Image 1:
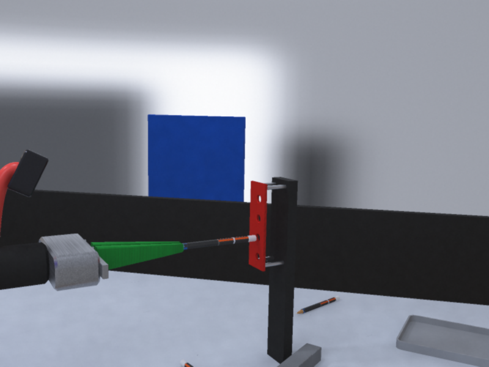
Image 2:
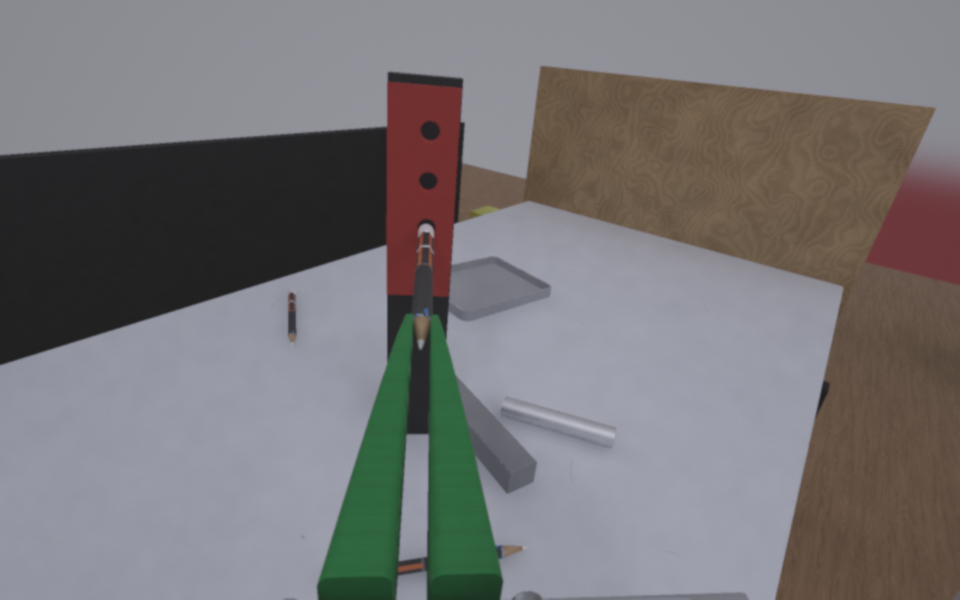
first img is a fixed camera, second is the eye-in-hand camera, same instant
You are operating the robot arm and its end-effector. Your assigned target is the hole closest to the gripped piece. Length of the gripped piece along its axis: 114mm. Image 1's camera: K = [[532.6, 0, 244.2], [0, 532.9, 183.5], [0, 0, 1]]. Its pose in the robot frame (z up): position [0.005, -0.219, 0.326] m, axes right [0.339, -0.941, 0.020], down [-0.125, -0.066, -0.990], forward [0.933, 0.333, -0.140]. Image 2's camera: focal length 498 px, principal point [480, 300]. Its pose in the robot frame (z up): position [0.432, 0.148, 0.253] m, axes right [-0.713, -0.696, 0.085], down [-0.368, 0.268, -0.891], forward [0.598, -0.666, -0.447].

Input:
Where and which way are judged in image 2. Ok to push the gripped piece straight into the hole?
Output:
Yes. It's lined up and straight, so slide it straight in.
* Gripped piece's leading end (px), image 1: [255, 237]
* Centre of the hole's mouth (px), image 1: [257, 237]
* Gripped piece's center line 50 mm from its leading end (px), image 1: [219, 242]
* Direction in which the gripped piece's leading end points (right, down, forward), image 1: [0.87, -0.05, 0.49]
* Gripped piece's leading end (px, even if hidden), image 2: [426, 230]
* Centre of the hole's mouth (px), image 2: [426, 228]
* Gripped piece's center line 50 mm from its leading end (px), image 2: [424, 268]
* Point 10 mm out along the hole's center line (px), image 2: [426, 234]
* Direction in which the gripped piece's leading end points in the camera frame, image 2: [-0.08, -0.45, 0.89]
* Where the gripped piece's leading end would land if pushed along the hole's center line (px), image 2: [426, 228]
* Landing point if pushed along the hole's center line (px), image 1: [257, 237]
